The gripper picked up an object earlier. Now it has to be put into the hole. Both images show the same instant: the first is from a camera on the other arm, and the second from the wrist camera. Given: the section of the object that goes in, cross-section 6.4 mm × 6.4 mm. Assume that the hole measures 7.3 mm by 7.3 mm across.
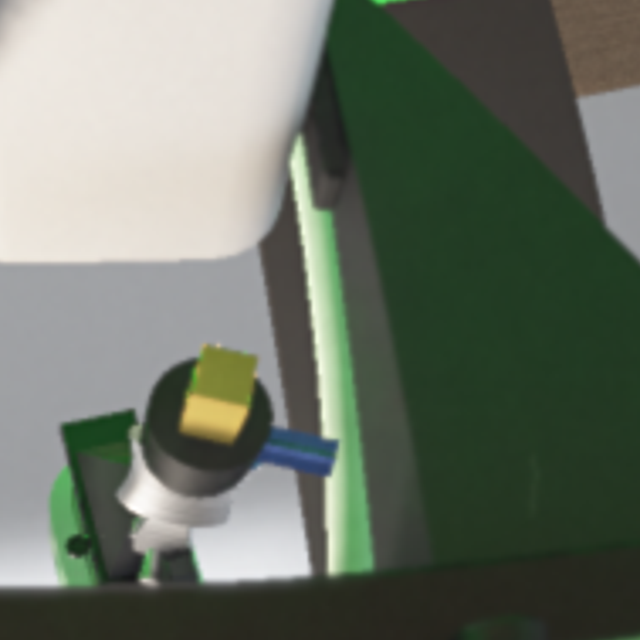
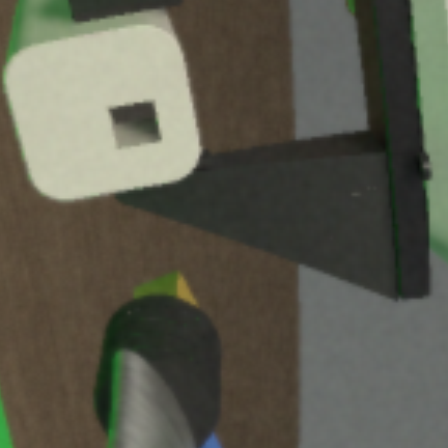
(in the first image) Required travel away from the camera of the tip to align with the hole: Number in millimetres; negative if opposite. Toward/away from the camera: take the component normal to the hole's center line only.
-2.8
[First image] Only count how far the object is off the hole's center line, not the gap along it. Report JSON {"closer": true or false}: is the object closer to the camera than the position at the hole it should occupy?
{"closer": false}
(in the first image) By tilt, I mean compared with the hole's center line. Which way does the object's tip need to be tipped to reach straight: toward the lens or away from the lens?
Away from the lens, by 7°.
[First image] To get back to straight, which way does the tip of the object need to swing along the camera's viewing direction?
Away from the camera
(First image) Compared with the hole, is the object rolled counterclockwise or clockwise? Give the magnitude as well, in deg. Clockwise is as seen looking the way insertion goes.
16° counterclockwise
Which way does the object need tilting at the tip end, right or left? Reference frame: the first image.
Left
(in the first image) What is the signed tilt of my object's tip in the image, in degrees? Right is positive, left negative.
2°
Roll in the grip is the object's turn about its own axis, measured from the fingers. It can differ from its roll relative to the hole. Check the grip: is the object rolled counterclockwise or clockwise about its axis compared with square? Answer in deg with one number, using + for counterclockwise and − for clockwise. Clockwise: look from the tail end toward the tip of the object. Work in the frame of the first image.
28
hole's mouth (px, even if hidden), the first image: (137, 163)
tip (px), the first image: (225, 375)
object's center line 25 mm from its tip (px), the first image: (200, 439)
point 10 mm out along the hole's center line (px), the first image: (131, 229)
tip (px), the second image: (167, 297)
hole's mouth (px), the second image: (135, 124)
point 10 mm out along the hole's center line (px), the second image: (138, 144)
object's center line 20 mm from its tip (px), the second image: (160, 373)
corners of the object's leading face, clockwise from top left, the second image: (135, 286), (179, 269), (199, 308), (156, 324)
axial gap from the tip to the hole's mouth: 40.0 mm
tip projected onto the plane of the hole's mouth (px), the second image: (149, 191)
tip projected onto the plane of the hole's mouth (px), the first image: (282, 160)
